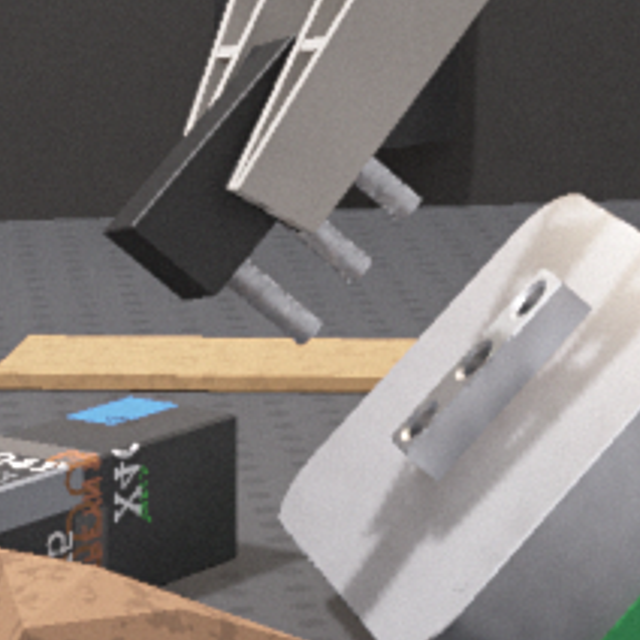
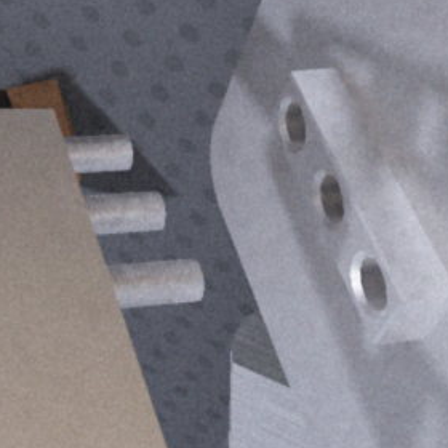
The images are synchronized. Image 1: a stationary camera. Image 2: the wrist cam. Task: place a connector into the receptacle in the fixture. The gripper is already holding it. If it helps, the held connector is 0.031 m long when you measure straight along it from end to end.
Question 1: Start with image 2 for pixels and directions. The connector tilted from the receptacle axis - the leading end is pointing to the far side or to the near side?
far side
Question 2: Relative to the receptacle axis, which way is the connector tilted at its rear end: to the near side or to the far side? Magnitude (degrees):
near side, 3.1°
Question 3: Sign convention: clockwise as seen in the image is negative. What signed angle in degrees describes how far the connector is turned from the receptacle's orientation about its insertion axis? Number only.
16.4
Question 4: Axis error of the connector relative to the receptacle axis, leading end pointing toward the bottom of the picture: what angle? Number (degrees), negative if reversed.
+1.7
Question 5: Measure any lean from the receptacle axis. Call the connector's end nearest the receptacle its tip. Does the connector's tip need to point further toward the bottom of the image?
No
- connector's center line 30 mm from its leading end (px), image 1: (205, 138)
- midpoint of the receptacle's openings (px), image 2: (327, 199)
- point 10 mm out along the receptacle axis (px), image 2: (254, 207)
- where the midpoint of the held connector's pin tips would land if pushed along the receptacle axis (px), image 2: (324, 192)
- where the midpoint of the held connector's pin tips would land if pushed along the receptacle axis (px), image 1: (469, 364)
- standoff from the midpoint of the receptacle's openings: 22 mm
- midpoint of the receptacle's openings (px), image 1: (474, 359)
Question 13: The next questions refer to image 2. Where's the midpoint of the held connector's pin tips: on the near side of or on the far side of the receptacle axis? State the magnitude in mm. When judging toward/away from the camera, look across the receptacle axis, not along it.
far side, 1 mm
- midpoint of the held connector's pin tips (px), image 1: (360, 271)
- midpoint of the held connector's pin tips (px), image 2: (157, 210)
